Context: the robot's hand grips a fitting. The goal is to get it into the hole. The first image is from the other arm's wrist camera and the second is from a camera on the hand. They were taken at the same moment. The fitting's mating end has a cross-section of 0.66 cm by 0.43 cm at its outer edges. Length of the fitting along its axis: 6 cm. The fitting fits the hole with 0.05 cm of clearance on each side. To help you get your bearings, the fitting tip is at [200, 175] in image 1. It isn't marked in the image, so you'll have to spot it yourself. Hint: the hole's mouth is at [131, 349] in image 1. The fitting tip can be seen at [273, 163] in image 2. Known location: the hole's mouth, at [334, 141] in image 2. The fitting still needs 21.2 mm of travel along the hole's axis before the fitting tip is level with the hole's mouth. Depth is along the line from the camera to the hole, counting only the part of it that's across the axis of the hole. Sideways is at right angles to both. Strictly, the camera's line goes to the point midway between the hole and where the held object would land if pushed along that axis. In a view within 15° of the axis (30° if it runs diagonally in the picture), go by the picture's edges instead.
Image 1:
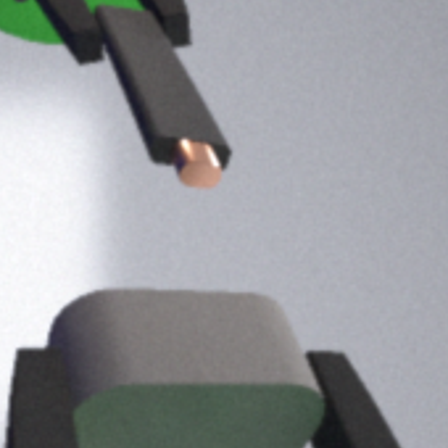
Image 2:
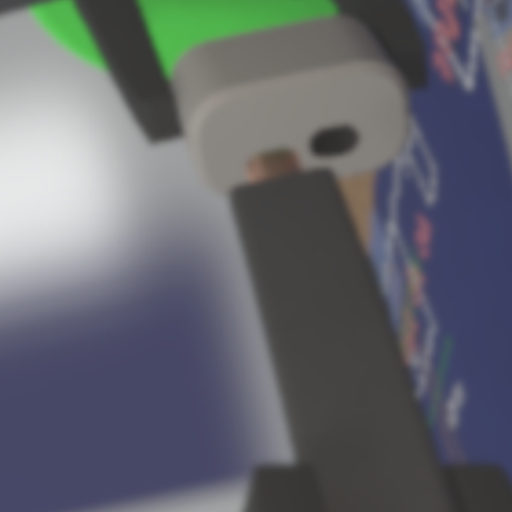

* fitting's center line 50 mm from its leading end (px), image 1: [132, 36]
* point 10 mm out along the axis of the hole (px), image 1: [117, 296]
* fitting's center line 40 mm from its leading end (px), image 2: [352, 410]
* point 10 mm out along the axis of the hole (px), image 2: [354, 180]
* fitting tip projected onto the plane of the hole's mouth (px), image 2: [234, 79]
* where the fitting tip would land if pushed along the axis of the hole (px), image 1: [248, 274]
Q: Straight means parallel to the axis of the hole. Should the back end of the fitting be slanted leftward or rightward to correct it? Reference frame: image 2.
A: It should be slanted rightward.
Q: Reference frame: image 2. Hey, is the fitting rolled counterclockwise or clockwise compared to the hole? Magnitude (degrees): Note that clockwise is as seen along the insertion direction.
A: counterclockwise, 2 deg
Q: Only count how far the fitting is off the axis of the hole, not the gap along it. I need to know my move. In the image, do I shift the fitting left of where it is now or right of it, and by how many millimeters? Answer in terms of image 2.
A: Right of it, 8.4 mm
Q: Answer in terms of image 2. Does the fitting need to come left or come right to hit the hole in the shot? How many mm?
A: Right, 8.4 mm
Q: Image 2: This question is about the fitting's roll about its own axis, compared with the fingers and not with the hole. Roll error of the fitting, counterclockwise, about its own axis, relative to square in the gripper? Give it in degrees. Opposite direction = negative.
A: 19
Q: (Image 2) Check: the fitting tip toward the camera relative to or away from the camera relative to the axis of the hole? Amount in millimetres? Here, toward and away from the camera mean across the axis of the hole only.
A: toward, 16.1 mm
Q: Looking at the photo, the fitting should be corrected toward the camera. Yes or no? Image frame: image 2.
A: No
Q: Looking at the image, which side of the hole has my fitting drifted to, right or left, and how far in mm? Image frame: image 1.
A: Right, 17.3 mm
